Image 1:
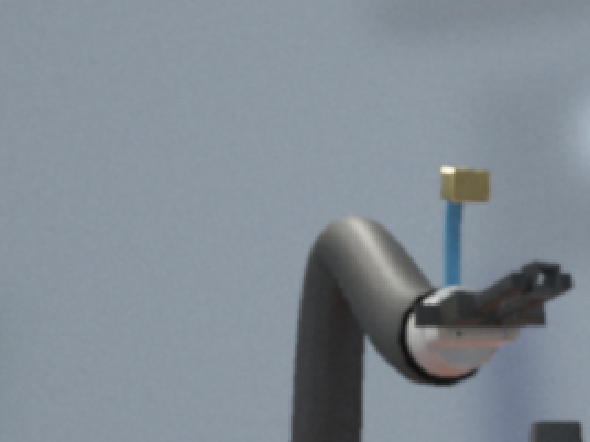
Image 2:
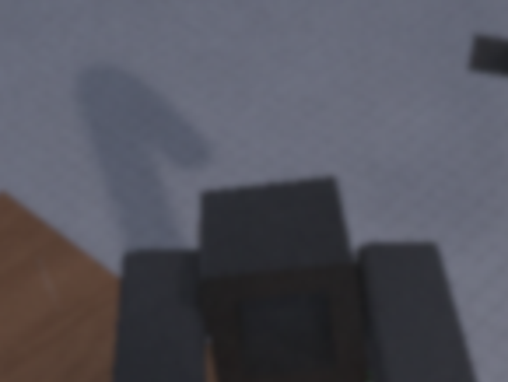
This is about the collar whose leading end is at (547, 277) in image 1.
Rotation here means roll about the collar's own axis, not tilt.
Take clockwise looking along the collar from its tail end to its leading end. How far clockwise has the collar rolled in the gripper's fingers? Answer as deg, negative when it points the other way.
-5
